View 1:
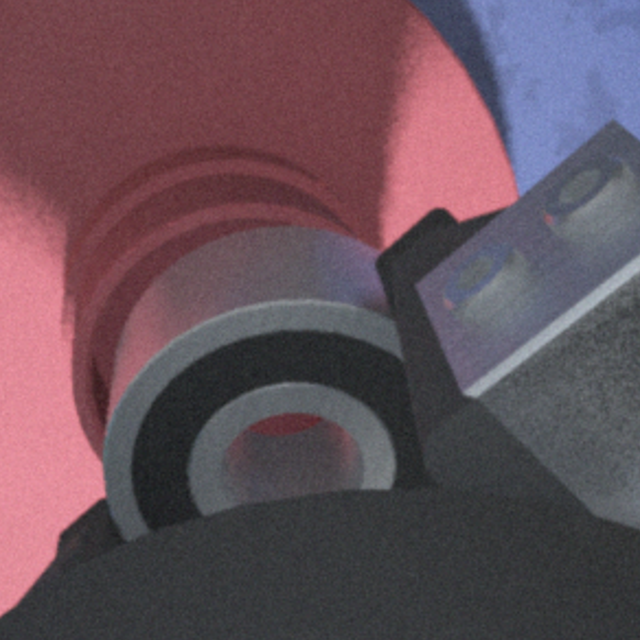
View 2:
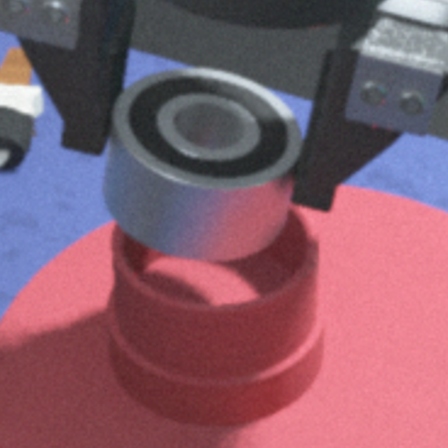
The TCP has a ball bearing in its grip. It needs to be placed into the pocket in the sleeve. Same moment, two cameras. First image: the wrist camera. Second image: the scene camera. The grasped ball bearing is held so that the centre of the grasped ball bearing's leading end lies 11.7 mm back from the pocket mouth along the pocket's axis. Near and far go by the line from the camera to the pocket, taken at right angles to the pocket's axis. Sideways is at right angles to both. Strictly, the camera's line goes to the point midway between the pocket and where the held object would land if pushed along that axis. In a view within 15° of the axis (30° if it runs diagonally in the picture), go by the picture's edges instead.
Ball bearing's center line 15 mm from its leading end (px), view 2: (205,146)

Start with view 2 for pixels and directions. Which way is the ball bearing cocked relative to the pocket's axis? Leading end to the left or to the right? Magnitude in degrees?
9 degrees left

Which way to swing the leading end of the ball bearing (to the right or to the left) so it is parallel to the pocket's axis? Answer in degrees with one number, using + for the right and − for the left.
9
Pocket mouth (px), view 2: (215,238)
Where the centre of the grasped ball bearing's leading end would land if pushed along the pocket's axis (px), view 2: (196,237)
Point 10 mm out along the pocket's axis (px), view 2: (215,204)
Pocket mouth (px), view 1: (246,377)
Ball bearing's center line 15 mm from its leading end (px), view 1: (288,446)
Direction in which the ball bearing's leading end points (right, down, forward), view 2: [-0.23, 0.71, 0.67]
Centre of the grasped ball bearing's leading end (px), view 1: (279,382)

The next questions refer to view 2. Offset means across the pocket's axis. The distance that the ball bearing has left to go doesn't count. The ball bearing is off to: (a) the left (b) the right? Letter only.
a
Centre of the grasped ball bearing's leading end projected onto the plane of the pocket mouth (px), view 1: (265,351)
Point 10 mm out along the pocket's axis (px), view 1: (255,404)
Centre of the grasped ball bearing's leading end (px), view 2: (195,198)
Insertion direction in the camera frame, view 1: [-0.09, -0.40, 0.91]
